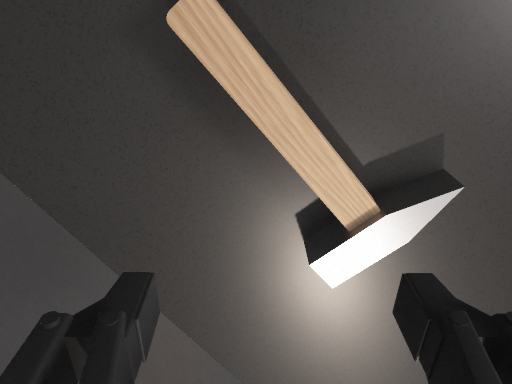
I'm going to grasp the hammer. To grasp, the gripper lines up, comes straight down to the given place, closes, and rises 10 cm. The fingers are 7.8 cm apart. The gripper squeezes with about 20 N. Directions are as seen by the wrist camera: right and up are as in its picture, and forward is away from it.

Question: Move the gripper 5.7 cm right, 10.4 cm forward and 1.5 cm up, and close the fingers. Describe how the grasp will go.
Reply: It's held firmly, and lifts cleanly.
